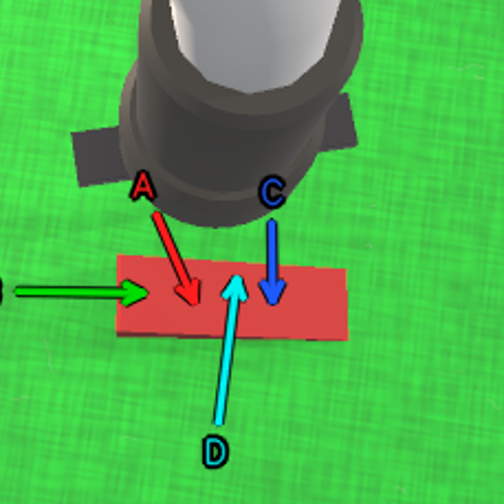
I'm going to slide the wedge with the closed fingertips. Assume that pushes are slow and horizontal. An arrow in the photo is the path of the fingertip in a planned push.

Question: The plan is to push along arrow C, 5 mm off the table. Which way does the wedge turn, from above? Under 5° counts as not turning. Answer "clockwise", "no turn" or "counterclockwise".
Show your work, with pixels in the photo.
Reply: The push goes from (271, 222) to (272, 300).
In the photo, it goes mostly down.
The center of mass is at (201, 300).
The push's line passes right of the center of mass.
Pushing down, right of the center of mass, turns it clockwise.
Answer: clockwise
